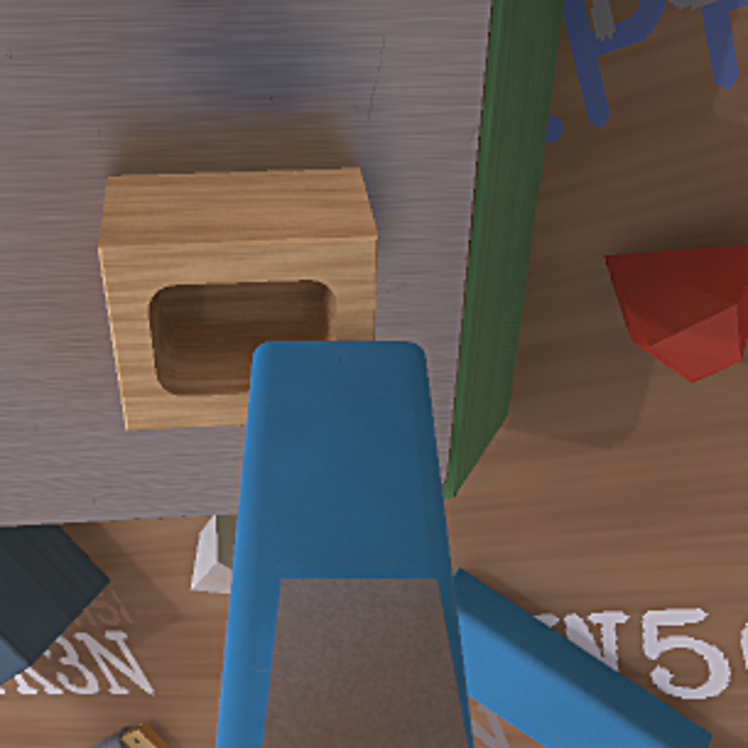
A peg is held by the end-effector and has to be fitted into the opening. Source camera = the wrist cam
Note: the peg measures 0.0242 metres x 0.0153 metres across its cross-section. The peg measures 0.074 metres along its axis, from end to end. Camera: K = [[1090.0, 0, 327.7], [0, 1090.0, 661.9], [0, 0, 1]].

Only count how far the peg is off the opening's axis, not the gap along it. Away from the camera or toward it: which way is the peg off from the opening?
away
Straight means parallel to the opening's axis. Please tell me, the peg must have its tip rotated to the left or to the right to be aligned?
To the left.
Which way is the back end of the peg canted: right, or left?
It's canted left.
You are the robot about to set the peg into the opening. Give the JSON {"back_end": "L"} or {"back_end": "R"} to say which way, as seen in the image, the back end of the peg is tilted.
{"back_end": "L"}
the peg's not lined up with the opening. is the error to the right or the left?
to the right
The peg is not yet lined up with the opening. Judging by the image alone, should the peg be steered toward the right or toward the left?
Toward the left
